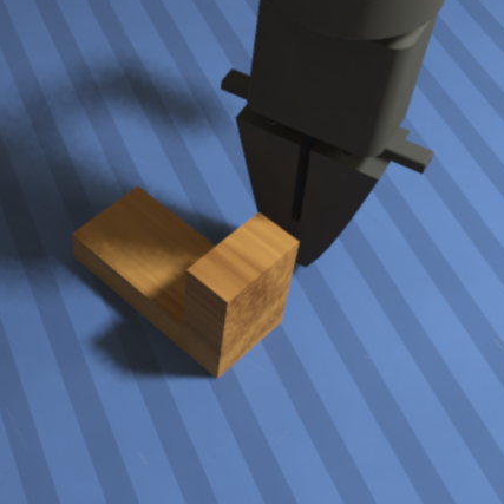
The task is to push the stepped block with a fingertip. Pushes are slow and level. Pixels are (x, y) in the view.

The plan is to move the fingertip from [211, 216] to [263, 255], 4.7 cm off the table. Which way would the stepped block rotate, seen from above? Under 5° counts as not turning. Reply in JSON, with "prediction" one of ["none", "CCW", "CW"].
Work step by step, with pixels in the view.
In the view, it goes mostly right.
The center of mass is at [197, 280]. Projected to the push's height, it's at [200, 244].
The push's line passes above the center of mass.
Pushing right, above the center of mass, turns it clockwise.
Answer: {"prediction": "CW"}
